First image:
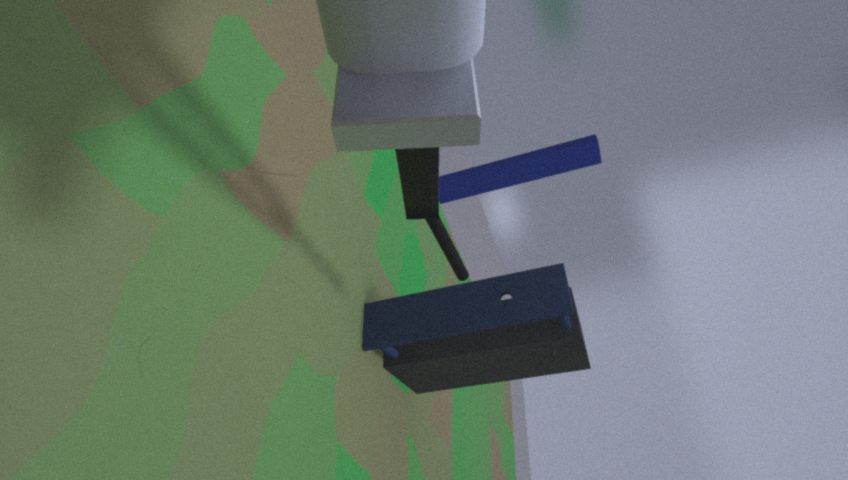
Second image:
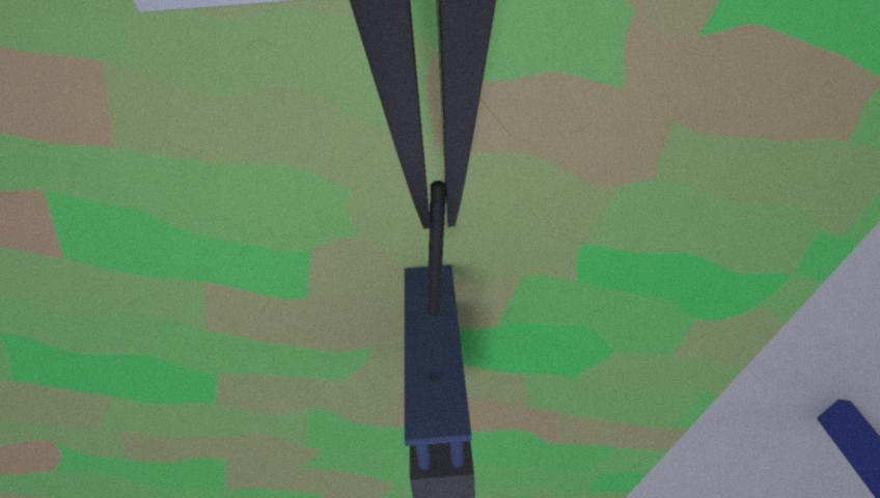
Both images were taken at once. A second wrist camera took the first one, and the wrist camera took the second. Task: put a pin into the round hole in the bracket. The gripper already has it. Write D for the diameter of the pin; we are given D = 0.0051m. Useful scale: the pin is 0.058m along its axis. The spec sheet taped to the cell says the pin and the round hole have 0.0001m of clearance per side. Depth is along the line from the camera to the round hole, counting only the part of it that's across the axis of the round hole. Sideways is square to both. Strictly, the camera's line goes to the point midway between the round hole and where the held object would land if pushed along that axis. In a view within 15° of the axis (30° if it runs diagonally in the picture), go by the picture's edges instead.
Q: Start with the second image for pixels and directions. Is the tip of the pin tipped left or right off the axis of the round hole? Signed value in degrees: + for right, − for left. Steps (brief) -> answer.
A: Tip at (433, 313)
50 mm back along its center line: (437, 204)
If it were straight, that would be at (423, 204)
The difference has a component of 14.2 px right
At about 3.04 px/mm, that's 14.2 / 3.04 = 4.7 mm
Its rear end leans asin(4.7 / 50) = 5° that way, so its tip points left
Answer: -5
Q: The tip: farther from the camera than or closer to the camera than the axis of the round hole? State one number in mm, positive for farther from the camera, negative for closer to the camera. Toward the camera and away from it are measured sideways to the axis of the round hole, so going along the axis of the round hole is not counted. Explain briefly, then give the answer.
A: The second image: tip at (433, 313), round hole at (435, 376)
The first image: tip at (463, 276), round hole at (505, 297)
Let g be the gap along the axis, d the offset away from the second image's camera, and s the offset to the right in the second image
s ≈ 1.5 mm
In the second image it looks 23.7 mm out along the axis: 0.63 g + 0.78 d = 23.7
In the first image it looks -11.6 mm across the axis (right is positive): -0.96 d + 0.27 s = -11.6
Solving: g = 22.1 mm, d = 12.5 mm
Answer: +12.5
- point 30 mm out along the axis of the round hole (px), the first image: (488, 264)
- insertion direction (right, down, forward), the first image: [0.35, 0.52, 0.78]
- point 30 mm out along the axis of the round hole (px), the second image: (430, 322)
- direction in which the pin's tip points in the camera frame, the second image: [-0.03, 0.80, 0.60]
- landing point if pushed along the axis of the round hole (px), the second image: (437, 352)
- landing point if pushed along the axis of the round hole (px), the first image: (477, 300)
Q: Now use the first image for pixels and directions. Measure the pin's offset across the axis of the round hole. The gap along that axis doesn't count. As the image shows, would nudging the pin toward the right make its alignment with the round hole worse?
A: No
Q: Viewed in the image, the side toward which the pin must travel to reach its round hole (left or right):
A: Right
